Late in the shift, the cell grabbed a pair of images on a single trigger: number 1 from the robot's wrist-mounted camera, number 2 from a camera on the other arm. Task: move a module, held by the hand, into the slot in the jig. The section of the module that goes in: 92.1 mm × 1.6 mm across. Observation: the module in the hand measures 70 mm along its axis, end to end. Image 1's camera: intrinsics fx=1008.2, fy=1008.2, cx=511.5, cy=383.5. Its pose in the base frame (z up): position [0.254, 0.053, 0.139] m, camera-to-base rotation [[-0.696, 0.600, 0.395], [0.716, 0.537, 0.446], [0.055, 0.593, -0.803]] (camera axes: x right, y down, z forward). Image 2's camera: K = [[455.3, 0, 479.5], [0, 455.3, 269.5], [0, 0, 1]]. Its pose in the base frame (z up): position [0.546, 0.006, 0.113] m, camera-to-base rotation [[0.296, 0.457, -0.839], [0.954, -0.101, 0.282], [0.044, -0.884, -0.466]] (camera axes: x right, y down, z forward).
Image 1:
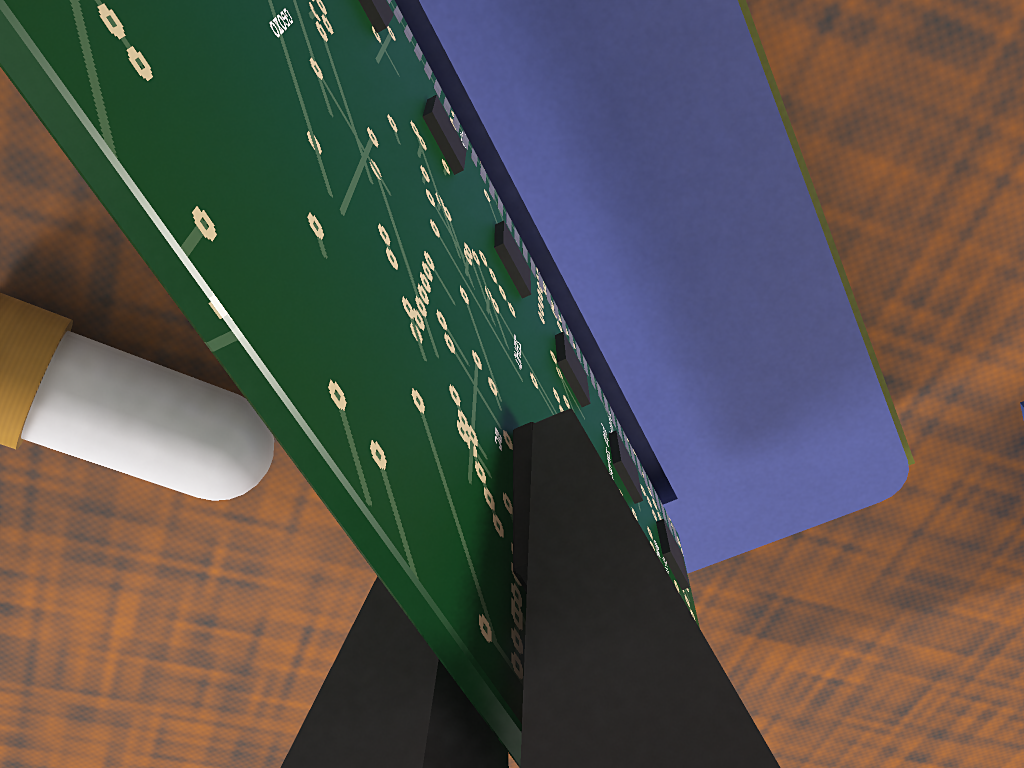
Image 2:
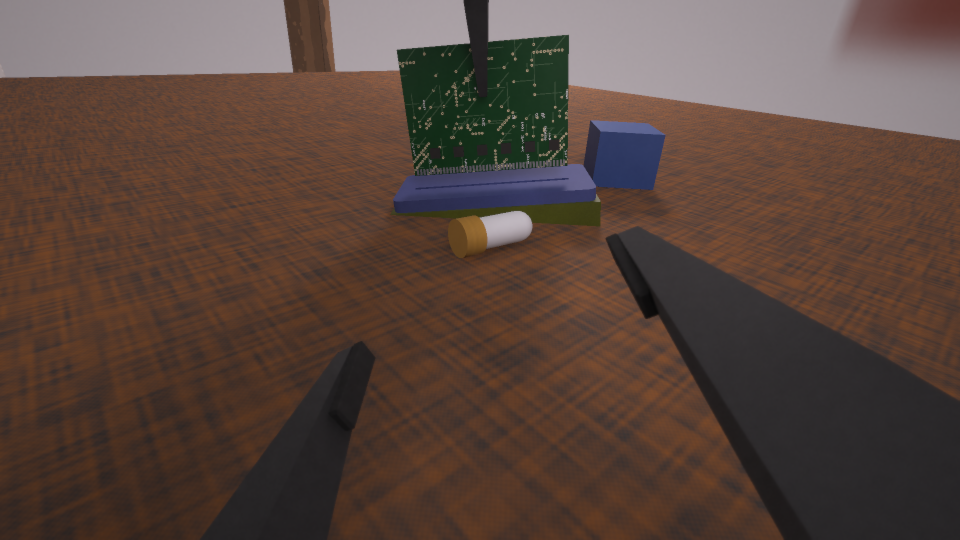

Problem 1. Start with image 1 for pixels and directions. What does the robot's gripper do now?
It's lined up and straight, so push it straight in.
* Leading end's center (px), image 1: (518, 247)
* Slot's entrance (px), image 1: (516, 219)
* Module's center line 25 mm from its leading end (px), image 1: (519, 352)
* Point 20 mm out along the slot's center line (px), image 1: (517, 290)
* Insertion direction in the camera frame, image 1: [0.00, -0.50, 0.87]
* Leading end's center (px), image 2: (490, 170)
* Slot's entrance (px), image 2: (491, 183)
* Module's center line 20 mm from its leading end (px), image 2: (488, 137)
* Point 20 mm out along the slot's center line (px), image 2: (488, 151)
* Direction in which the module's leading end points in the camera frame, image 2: [0.08, 0.88, 0.46]
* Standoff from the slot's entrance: 8.1 mm
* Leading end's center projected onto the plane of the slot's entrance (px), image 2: (491, 183)
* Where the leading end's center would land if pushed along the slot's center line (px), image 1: (517, 221)
